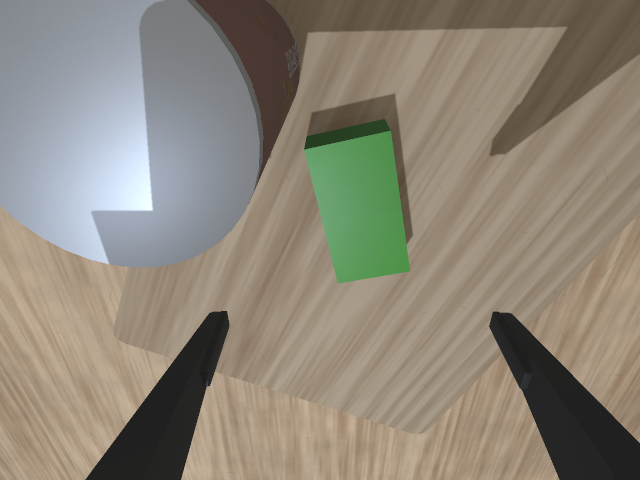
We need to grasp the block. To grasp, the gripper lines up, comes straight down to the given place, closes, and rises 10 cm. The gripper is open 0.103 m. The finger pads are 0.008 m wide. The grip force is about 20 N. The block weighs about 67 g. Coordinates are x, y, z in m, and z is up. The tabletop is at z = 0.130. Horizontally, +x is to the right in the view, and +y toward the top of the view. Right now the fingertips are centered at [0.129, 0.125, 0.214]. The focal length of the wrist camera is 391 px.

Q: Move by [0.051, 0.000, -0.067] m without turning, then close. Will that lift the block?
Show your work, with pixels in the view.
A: Open fingertips: [350, 235] and [542, 234]
Their height above the table: 0.017 m
Way in: a finger hits the block at [349, 245].
Answer: No.

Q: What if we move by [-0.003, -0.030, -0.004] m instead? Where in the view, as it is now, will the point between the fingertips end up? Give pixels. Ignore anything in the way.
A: [347, 363]

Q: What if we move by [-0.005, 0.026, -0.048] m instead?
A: [343, 206]

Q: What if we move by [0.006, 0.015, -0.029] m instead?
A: [369, 248]

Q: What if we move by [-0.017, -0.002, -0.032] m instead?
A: [317, 274]

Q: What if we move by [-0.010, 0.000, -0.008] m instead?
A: [331, 305]

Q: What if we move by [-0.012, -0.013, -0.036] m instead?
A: [328, 288]

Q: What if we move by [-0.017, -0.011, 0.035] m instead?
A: [312, 412]
